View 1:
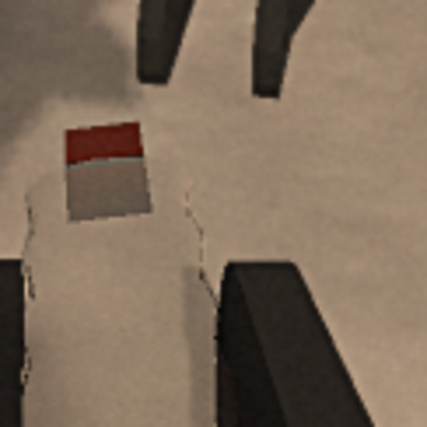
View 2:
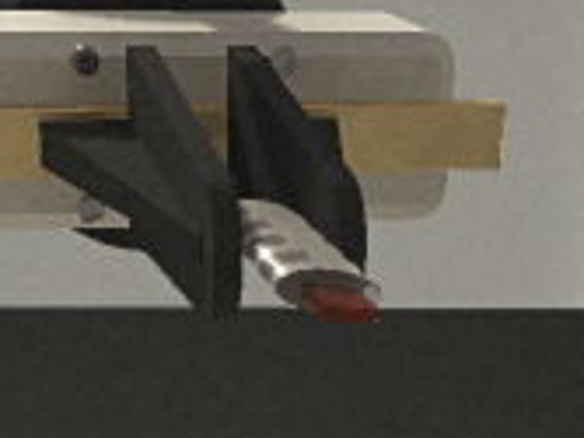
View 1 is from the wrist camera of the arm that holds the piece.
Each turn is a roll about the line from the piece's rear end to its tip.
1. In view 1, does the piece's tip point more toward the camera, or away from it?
away
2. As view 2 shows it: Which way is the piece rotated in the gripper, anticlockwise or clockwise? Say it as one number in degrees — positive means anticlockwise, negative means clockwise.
-8
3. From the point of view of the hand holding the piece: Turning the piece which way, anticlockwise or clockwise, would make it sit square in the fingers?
clockwise
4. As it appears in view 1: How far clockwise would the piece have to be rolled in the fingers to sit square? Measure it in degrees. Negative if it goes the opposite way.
8
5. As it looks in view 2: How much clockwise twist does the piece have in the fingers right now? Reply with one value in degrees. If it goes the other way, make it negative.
8
